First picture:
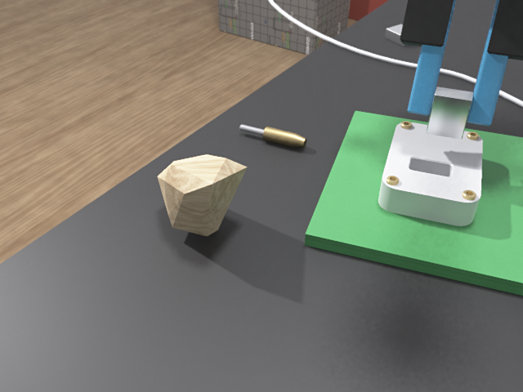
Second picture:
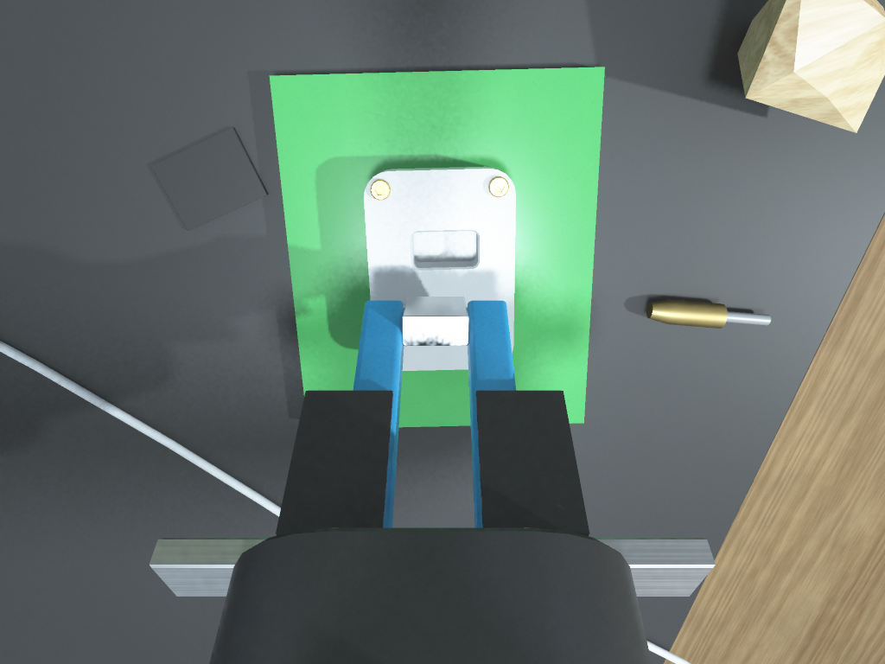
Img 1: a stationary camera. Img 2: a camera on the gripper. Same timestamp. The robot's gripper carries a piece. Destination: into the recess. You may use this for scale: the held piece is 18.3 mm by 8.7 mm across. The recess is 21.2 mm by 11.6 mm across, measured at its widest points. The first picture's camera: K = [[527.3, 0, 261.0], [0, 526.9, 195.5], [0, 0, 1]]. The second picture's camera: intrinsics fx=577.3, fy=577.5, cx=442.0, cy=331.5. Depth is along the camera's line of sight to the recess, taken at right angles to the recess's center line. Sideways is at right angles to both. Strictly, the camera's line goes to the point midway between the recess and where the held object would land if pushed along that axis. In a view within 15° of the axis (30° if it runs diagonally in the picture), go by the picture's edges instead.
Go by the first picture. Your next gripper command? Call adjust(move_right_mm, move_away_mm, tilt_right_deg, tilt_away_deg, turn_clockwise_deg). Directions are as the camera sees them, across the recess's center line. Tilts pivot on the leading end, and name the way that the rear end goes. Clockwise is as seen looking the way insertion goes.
adjust(-2.6, -16.8, 0, 2, -1)
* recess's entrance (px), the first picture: [430, 166]
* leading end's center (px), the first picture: [444, 132]
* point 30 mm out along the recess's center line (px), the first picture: [442, 116]
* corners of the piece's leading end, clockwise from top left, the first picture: [427, 125], [463, 131], [461, 140], [425, 133]
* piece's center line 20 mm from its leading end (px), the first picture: [452, 99]
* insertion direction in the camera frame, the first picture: [0.01, 0.78, 0.63]
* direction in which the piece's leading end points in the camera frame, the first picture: [0.02, 0.76, 0.65]
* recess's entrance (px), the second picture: [445, 250]
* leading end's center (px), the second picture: [435, 309]
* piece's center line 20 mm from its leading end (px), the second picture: [435, 327]
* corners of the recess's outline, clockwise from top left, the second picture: [411, 232], [477, 231], [478, 267], [413, 268]
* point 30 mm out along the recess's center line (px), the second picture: [445, 269]
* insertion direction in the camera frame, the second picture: [0.00, -0.31, 0.95]
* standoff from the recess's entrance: 11.5 mm
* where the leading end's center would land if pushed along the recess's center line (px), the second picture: [436, 300]
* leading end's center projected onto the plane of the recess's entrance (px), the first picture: [440, 150]
